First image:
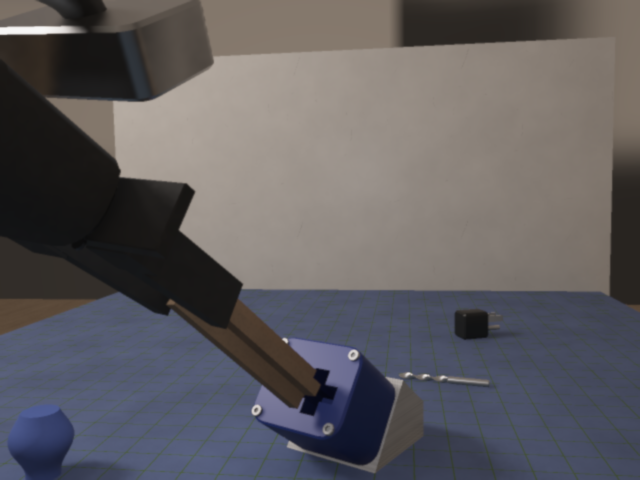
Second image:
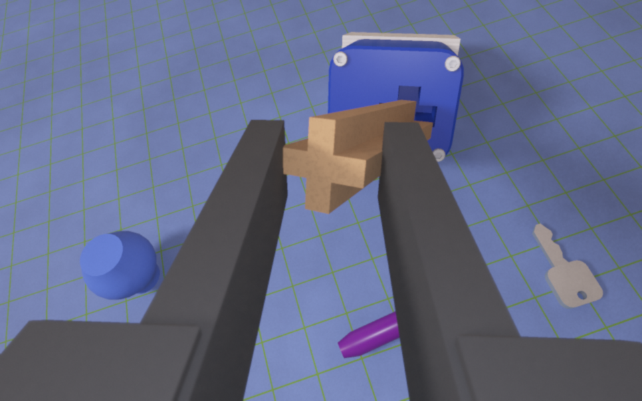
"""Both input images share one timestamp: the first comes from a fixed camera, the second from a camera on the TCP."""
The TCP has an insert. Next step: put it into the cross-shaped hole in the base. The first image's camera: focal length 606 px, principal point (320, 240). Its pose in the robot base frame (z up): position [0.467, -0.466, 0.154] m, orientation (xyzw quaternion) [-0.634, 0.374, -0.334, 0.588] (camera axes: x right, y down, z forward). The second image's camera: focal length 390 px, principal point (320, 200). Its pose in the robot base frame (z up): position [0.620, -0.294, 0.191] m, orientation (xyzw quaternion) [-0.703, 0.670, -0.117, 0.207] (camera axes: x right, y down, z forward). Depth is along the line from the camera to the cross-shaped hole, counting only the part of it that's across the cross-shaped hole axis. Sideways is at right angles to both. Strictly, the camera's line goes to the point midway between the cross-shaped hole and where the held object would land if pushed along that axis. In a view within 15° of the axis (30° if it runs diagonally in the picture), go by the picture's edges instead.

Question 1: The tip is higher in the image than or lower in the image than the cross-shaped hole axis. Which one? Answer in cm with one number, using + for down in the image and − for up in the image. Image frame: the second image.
+0.28
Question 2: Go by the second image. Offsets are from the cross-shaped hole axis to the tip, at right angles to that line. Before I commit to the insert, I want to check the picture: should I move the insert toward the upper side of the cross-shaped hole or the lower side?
Move it toward the upper side in the picture.
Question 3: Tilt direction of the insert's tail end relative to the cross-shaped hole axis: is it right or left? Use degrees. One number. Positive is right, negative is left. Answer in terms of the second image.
-13
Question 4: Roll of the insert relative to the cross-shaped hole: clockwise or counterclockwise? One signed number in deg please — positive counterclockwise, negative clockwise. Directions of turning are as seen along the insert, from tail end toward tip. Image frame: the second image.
0
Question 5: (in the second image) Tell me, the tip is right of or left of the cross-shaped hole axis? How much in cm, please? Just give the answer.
0.02 cm left
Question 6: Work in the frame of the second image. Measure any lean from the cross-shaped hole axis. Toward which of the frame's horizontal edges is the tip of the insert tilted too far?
Toward the bottom edge
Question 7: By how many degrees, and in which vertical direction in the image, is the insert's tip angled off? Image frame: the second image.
8° down
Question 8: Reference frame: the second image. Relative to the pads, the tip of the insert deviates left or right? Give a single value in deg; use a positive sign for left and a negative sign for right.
-23
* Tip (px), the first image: (302, 388)
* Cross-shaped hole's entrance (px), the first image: (314, 391)
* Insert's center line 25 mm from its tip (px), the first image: (272, 361)
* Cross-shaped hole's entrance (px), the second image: (406, 115)
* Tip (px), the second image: (405, 127)
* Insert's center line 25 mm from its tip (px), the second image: (389, 134)
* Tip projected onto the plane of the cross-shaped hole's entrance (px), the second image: (405, 121)
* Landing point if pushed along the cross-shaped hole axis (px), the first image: (312, 396)
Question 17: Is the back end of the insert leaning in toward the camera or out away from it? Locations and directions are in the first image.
away
